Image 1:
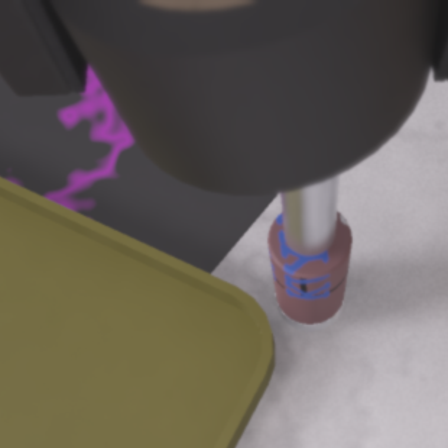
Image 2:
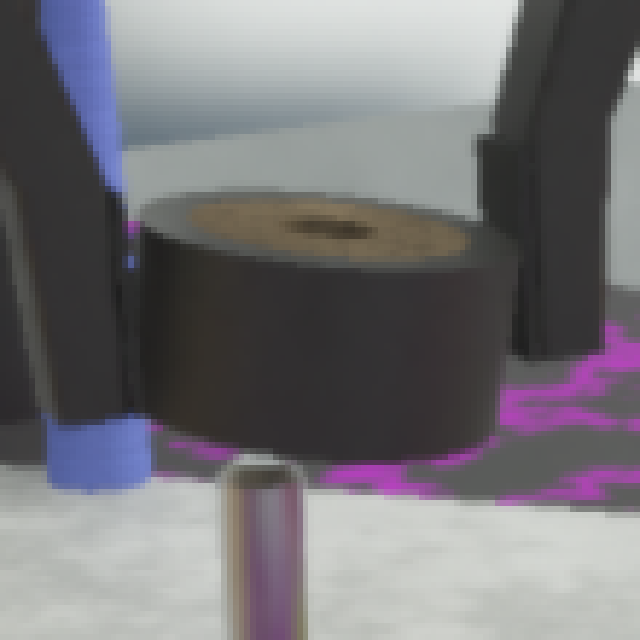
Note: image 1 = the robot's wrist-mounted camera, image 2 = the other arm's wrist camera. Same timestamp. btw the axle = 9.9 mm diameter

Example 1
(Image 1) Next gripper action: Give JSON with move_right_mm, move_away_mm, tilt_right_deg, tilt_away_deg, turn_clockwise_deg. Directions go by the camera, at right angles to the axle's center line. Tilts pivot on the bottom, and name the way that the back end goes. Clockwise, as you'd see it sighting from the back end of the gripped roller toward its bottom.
{"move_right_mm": 4.7, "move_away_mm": -4.9, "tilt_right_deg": 6, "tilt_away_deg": -3, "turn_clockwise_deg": 0}
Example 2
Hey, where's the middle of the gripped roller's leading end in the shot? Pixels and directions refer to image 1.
[271, 67]
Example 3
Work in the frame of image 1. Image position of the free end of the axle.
[308, 126]
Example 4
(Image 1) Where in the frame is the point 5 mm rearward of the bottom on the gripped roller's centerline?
[264, 34]
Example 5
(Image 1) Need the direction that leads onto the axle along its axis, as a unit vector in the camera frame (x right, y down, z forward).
[0.06, 0.29, 0.96]
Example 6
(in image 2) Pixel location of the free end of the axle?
[259, 459]
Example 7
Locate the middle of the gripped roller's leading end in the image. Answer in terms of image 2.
[310, 413]
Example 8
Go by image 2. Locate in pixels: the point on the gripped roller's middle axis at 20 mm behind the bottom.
[328, 233]
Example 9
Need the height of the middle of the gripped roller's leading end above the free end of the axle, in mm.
6 mm
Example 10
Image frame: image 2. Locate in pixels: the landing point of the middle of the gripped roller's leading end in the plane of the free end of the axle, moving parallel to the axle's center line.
[312, 465]
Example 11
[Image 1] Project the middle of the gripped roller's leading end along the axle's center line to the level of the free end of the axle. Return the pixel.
[274, 100]
